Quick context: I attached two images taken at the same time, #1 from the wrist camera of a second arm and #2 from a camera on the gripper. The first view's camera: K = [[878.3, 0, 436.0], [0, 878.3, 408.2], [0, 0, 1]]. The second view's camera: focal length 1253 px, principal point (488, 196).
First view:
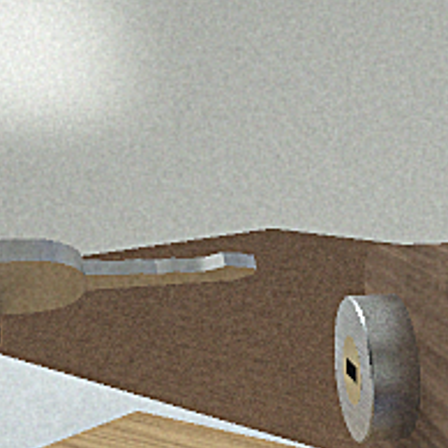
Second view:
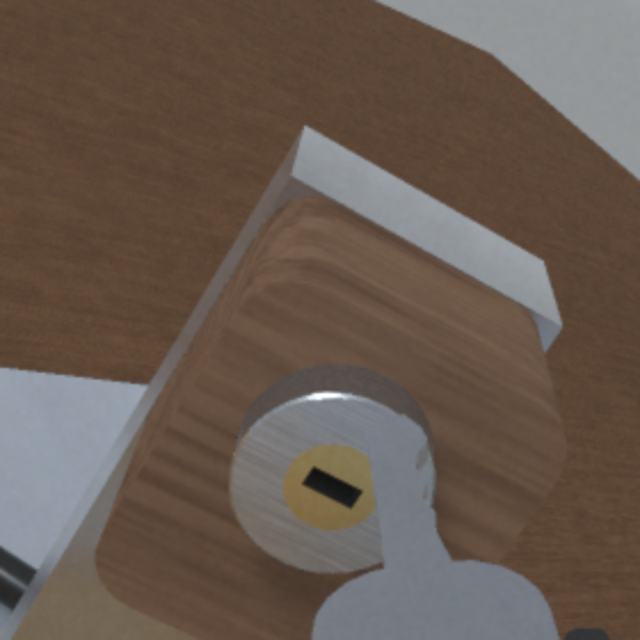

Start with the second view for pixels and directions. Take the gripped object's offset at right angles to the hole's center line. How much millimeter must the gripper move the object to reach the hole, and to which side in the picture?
7.1 mm to the left
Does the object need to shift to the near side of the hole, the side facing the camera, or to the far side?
far
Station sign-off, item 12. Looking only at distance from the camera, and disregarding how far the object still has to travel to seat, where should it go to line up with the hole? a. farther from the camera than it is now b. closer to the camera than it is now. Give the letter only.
a
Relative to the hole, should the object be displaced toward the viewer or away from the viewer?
Away from the viewer
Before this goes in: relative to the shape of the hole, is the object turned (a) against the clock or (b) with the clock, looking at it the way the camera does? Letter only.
a
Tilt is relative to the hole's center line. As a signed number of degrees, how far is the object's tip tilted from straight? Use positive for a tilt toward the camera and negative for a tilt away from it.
+2.6°
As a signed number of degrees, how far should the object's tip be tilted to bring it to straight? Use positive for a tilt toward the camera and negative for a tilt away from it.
-2.6°
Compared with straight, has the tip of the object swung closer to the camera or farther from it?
closer
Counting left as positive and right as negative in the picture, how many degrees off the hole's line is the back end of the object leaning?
-5.7°
